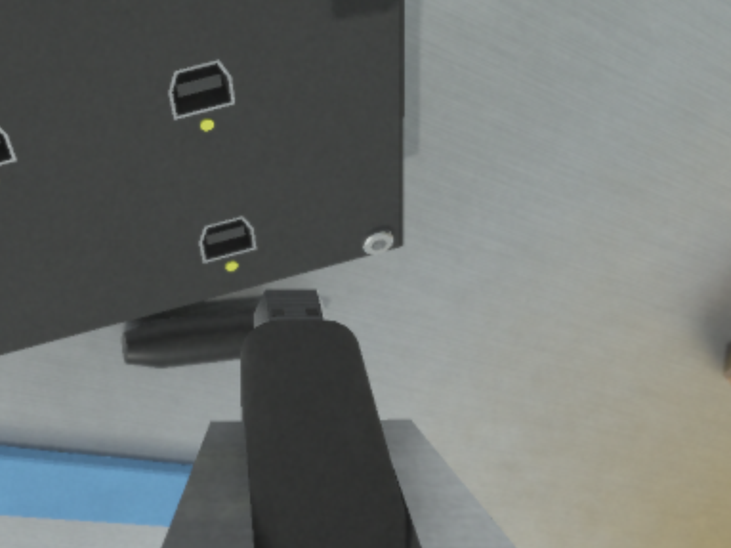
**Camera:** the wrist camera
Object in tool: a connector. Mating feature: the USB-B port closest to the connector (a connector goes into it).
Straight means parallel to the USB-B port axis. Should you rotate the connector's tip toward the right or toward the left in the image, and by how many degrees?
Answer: Toward the left, 6°
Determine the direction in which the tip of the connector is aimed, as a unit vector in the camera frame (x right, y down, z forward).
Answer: [0.01, -0.38, 0.93]
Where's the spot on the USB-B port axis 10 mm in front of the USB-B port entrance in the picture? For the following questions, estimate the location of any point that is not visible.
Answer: (217, 133)
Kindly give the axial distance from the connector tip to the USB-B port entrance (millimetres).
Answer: 46
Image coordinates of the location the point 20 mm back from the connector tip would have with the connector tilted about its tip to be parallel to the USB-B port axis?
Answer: (349, 473)
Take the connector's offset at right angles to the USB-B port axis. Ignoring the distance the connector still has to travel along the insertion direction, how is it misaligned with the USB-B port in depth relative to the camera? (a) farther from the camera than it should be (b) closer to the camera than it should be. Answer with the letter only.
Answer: b
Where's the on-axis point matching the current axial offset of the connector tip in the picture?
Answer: (293, 332)
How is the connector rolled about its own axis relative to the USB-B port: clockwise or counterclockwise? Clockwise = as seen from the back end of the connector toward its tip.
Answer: clockwise
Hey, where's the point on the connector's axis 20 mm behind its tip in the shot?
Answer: (306, 418)
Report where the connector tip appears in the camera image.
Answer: (290, 318)
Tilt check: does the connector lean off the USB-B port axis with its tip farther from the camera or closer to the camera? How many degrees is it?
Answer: 26 deg farther
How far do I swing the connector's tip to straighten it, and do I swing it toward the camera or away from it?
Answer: 26°, toward the camera
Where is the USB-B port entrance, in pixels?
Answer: (200, 88)
